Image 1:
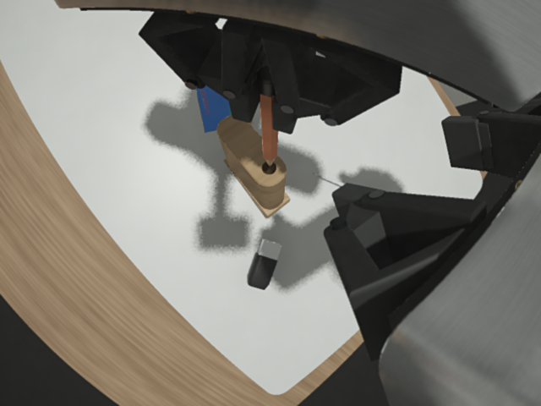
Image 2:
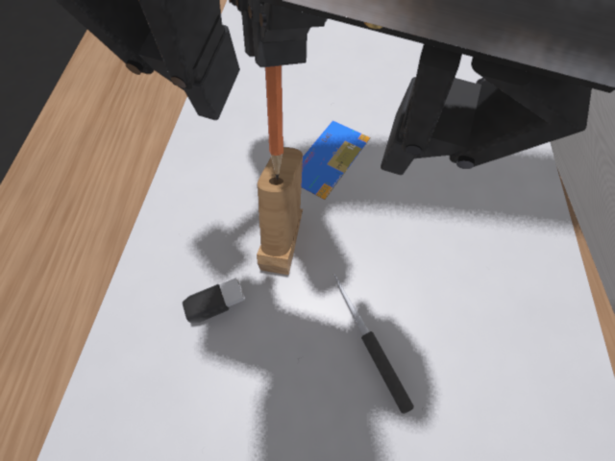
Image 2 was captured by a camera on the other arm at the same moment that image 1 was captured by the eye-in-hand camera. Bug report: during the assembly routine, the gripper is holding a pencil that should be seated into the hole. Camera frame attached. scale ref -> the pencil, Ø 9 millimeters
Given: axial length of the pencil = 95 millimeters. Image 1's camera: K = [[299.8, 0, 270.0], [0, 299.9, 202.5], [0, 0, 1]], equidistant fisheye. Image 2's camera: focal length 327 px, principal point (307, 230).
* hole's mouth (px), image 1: (269, 167)
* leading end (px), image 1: (269, 166)
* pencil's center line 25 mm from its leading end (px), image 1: (269, 150)
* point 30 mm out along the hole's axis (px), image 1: (267, 146)
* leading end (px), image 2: (277, 179)
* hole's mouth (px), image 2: (276, 181)
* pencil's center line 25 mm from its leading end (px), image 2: (276, 145)
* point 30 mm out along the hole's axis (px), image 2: (275, 138)
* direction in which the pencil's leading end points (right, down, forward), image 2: [-0.03, 0.73, 0.68]
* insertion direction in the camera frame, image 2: [-0.05, 0.76, 0.65]
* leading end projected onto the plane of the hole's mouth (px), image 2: (277, 181)
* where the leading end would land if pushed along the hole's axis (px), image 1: (269, 166)
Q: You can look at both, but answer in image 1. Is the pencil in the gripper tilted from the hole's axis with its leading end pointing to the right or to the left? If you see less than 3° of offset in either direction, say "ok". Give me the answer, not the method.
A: ok
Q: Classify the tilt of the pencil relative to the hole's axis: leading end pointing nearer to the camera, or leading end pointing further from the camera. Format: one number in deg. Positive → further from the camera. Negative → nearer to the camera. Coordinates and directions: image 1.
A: 2
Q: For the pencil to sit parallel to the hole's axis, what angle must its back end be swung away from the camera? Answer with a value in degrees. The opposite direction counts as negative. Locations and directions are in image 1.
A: 2
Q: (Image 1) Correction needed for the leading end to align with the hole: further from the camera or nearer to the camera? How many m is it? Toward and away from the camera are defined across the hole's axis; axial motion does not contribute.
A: 0.0006 m nearer
